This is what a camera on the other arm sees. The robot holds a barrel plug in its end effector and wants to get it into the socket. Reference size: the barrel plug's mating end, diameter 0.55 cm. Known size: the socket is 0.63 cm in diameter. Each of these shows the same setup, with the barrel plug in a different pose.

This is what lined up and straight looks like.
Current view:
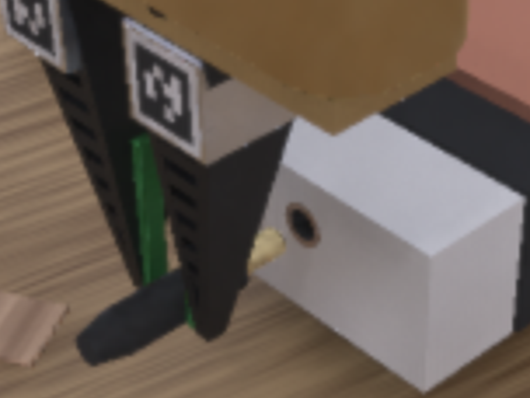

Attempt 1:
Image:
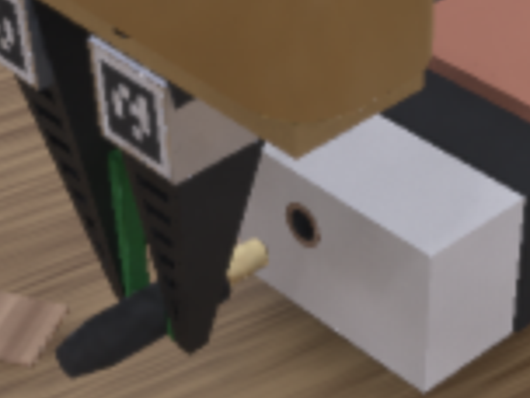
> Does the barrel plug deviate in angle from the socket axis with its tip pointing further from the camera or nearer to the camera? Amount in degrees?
0°
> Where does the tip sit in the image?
(261, 250)

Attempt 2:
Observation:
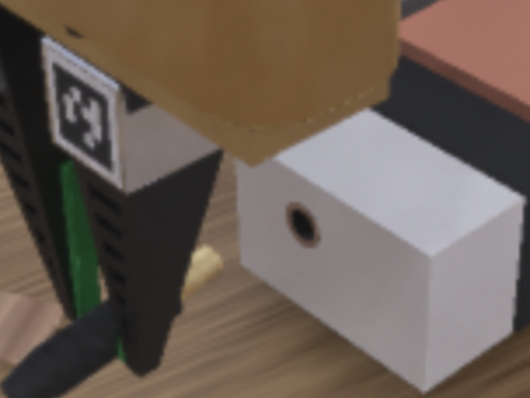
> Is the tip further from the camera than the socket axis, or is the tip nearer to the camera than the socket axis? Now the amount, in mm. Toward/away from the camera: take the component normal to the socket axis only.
Nearer, 6 mm
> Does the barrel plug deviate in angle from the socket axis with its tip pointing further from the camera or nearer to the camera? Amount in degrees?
Nearer, 4°
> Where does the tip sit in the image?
(215, 257)

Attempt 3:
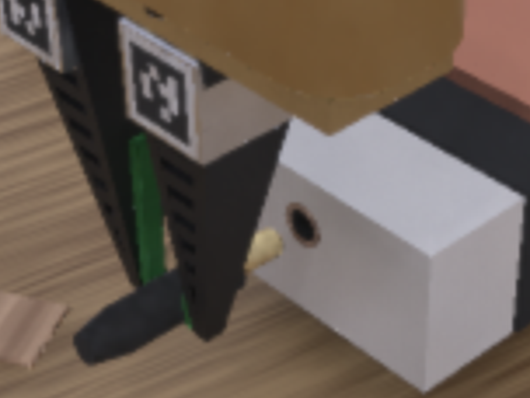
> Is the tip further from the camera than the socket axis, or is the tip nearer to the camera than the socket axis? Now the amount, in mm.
0 mm
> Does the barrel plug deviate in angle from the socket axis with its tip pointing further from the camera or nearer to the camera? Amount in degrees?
0°
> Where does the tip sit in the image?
(276, 239)

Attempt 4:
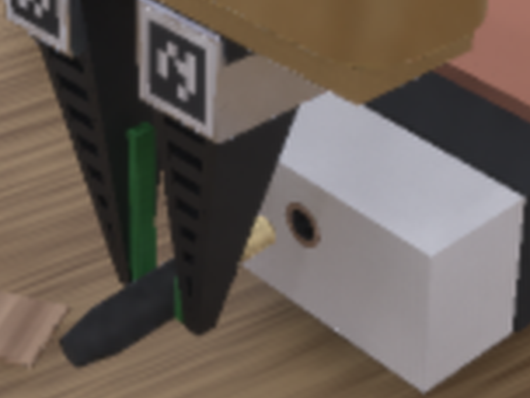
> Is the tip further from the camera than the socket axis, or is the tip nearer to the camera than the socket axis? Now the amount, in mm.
Nearer, 3 mm
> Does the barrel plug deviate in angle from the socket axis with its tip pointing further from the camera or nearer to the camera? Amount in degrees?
Nearer, 7°
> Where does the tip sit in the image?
(269, 227)

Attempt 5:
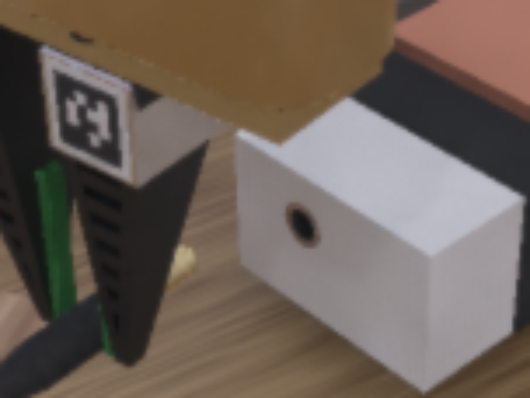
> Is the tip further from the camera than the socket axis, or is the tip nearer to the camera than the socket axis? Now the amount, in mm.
Further, 5 mm
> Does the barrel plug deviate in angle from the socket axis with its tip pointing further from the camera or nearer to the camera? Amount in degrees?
Nearer, 2°
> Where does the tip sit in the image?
(190, 256)

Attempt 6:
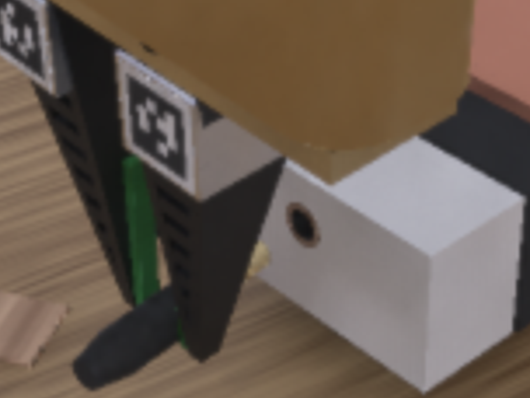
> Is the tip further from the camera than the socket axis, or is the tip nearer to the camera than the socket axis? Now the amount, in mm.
0 mm
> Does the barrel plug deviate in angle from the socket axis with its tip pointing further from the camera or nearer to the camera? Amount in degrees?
Further, 4°
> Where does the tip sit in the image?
(262, 250)

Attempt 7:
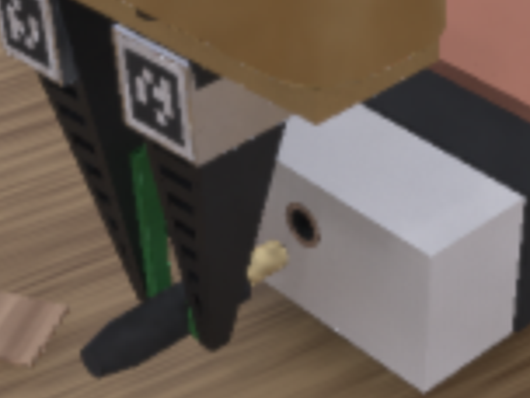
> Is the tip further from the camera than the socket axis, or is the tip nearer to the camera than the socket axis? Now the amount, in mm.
Further, 2 mm
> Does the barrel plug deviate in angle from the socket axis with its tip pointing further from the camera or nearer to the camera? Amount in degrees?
0°
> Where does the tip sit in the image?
(281, 251)
